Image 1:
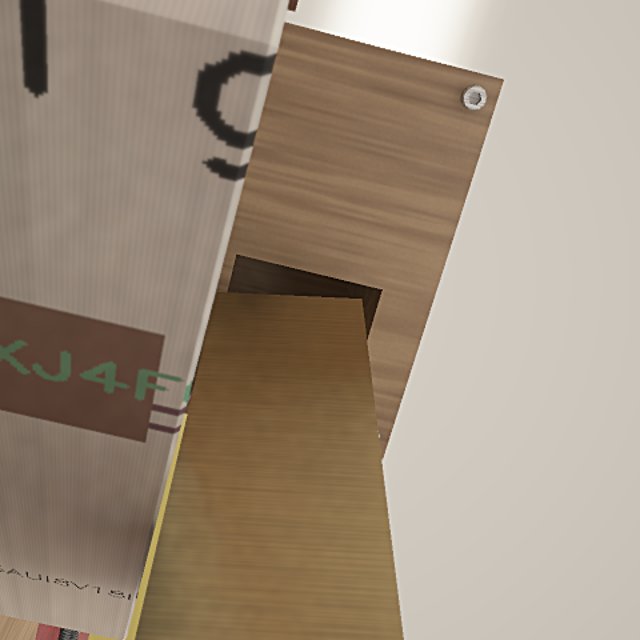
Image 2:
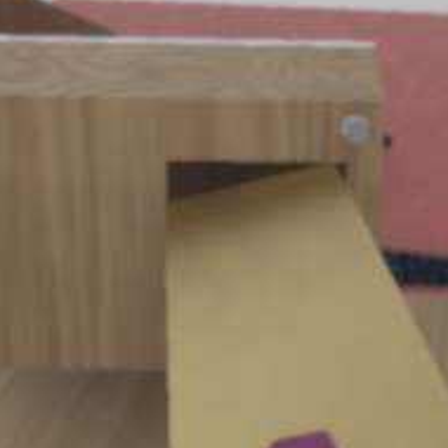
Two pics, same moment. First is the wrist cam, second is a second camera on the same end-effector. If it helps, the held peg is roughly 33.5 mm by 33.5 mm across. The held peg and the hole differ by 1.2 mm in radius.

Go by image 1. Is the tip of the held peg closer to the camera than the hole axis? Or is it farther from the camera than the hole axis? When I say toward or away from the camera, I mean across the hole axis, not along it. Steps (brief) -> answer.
Image 1: tip at [285, 357], hole at [291, 341]
Image 2: tip at [267, 257], hole at [256, 245]
Let g be the gap along the axis, d the offset away from image 1's camera, and s the offset to the right in image 1
s ≈ -1.5 mm
In image 1 it looks 3.7 mm out along the axis: 0.34 g + 0.94 d + 0.01 s = 3.7
In image 2 it looks 2.1 mm out along the axis: 0.4 g - 0.43 d - 0.81 s = 2.1
Solving: g = 4.7 mm, d = 2.3 mm
Answer: Farther
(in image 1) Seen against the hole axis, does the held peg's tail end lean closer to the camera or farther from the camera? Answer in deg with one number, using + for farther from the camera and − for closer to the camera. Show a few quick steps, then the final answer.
If it were straight, the held peg would be seen about 21° from end-on
It's seen about 30° from end-on
Its tail end leans 30 - 21 = 9° farther from the camera, so its tip points closer to the camera
Answer: 9
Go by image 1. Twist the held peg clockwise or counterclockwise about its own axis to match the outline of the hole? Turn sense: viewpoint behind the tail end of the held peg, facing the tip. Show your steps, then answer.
Across its tip, its midline runs from [219, 353] to [353, 360]
Matched to the hole, that would run from [220, 341] to [350, 372]
So it's rolled about 12° counterclockwise
Answer: Clockwise
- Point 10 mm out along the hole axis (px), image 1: [292, 355]
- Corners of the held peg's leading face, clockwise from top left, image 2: [169, 204], [330, 165], [360, 308], [207, 347]
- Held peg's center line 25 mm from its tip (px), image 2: [282, 316]
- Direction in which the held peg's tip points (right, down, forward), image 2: [-0.17, -0.27, 0.95]
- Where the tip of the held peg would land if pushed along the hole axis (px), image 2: [269, 248]
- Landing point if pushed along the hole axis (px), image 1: [285, 350]
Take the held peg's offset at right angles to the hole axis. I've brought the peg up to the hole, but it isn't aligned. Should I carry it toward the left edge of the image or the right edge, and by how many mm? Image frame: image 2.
The left edge, 2.7 mm
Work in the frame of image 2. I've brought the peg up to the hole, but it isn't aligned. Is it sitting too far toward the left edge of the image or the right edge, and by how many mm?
The right edge, 2.7 mm
